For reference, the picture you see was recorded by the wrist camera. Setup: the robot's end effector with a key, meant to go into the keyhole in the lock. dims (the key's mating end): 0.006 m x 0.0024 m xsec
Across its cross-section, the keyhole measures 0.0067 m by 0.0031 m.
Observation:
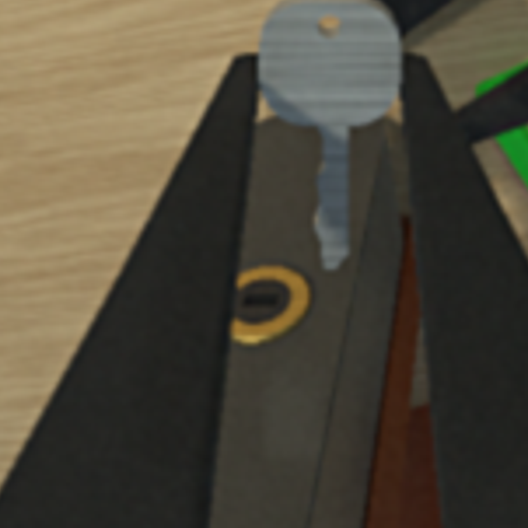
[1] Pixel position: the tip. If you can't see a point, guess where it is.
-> (330, 264)
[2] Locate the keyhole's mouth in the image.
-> (260, 300)
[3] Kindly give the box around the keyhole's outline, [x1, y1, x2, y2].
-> [241, 294, 279, 306]
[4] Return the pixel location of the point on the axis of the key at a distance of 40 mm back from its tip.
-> (329, 62)
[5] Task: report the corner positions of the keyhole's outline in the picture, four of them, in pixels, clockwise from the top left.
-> (245, 294), (279, 294), (276, 306), (241, 306)
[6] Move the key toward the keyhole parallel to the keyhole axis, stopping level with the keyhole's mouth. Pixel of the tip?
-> (340, 323)
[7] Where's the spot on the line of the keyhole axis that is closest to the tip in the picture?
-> (249, 243)
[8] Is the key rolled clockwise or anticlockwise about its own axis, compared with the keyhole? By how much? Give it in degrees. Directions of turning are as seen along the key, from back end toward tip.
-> Can't tell exactly from this view: probably between 3° anticlockwise and 40° anticlockwise. I'd look again from closer, or from another side.
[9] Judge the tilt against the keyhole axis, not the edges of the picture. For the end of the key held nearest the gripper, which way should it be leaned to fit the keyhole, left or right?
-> left
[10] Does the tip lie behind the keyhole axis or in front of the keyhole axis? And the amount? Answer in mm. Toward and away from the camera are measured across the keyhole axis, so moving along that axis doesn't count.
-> in front, 10.5 mm
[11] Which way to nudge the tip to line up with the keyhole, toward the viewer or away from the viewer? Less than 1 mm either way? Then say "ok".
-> away
